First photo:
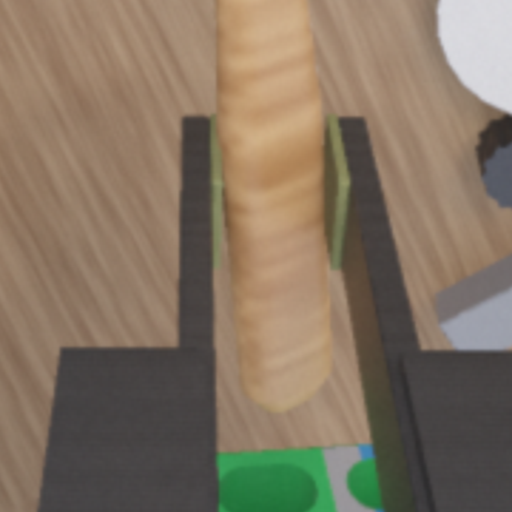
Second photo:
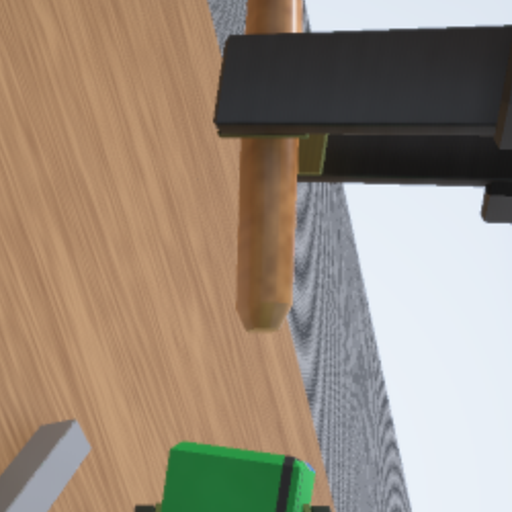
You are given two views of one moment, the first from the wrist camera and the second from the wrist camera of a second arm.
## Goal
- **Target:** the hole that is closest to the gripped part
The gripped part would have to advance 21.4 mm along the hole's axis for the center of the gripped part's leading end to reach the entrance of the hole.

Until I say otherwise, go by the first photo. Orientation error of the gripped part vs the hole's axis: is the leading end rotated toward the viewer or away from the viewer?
toward
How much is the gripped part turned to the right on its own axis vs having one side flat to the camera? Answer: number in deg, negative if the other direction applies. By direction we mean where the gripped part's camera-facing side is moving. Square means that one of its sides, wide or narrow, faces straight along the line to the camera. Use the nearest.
31
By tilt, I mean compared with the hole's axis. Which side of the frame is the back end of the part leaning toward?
Left
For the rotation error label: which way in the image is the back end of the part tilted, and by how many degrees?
Left, 7°
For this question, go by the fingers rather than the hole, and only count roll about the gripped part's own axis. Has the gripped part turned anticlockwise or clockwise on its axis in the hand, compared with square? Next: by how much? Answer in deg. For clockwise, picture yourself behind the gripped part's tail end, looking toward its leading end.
29° anticlockwise
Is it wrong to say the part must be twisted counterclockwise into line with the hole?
Yes
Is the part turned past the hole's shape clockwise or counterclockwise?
counterclockwise
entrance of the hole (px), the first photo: (267, 491)
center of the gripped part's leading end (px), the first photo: (287, 395)
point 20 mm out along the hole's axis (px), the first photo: (275, 402)
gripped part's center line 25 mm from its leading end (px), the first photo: (278, 252)
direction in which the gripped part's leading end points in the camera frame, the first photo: [0.10, 0.88, 0.46]
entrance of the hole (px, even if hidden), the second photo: (242, 451)
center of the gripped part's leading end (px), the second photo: (262, 330)
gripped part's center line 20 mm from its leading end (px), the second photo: (266, 211)
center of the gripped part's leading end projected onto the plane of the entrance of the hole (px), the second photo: (244, 451)
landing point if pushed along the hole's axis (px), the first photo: (278, 490)
